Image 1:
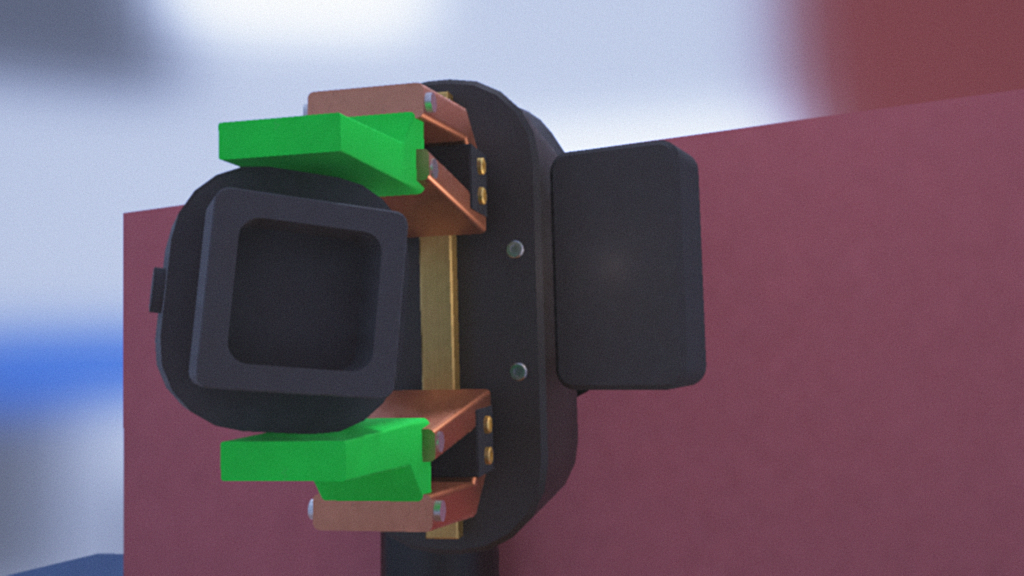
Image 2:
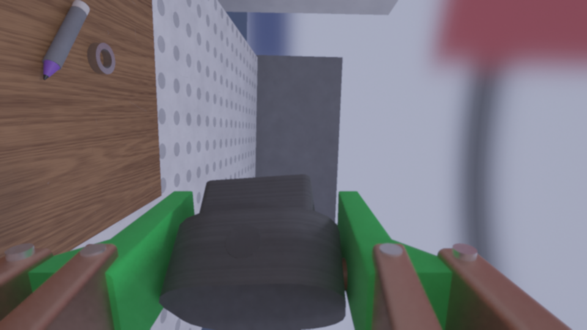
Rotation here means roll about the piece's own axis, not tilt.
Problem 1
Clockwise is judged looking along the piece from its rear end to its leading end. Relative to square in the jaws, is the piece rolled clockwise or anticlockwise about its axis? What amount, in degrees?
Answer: Anticlockwise, 6°

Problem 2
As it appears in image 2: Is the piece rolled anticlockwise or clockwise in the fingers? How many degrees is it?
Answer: Anticlockwise, 6°

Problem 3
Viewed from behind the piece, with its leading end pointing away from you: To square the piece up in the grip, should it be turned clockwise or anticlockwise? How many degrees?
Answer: Clockwise, 6°

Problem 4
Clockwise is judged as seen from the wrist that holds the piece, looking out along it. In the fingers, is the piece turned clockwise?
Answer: No
